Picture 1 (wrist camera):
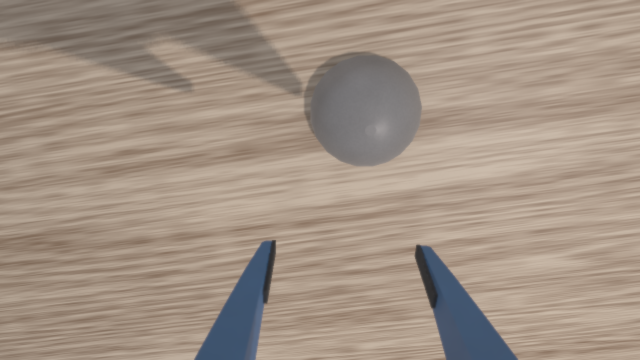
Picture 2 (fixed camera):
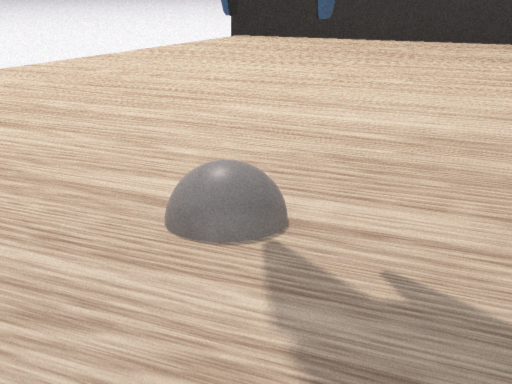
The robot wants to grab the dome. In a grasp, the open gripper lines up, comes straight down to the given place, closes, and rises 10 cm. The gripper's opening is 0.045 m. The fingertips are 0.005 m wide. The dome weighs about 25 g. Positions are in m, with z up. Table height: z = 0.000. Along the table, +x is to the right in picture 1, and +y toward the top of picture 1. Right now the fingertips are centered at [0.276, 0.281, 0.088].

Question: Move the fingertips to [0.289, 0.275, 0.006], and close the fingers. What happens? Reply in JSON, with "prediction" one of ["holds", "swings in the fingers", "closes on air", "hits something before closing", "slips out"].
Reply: {"prediction": "slips out"}
